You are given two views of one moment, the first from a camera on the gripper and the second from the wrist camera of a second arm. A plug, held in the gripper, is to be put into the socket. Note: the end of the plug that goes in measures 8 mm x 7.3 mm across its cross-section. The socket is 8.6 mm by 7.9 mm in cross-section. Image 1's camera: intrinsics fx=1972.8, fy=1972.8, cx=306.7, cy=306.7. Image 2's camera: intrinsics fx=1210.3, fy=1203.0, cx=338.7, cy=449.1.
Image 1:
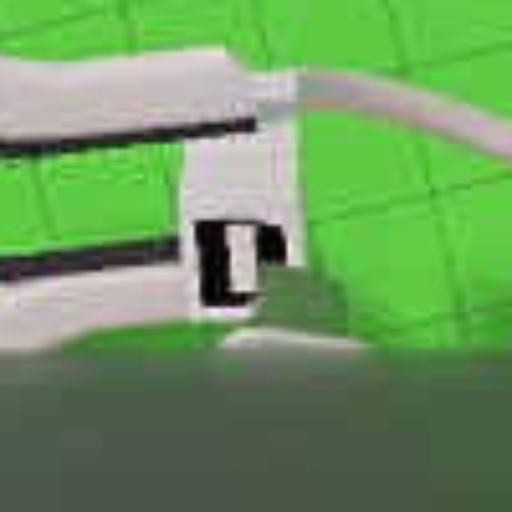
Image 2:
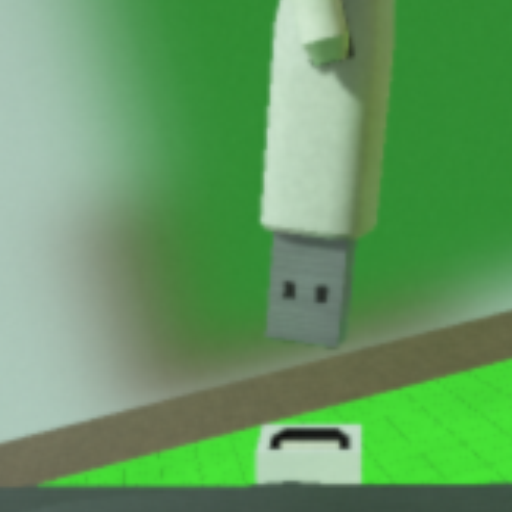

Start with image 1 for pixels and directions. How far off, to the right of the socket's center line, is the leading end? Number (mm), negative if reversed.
4.7

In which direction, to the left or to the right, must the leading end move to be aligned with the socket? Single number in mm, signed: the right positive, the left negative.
-4.7

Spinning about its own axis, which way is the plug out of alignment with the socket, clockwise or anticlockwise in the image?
It's out clockwise.

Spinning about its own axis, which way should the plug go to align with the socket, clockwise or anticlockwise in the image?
It should go anticlockwise.

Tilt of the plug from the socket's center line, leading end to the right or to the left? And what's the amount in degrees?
0 degrees

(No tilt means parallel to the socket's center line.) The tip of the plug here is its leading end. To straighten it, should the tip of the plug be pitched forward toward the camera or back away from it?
The tip should be pitched back away from the camera.

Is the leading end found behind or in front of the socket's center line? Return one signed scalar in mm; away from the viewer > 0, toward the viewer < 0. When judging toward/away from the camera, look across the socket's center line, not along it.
-0.5
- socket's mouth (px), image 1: (242, 261)
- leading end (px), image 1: (296, 308)
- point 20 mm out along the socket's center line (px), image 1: (236, 365)
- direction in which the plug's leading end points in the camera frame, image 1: [0.00, -0.51, 0.86]
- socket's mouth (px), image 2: (310, 438)
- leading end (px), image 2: (310, 337)
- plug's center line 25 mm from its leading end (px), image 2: (330, 103)
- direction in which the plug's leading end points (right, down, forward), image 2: [-0.09, 0.95, 0.31]
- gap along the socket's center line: 10.2 mm
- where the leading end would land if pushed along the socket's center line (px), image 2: (311, 426)
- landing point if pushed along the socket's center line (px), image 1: (296, 258)
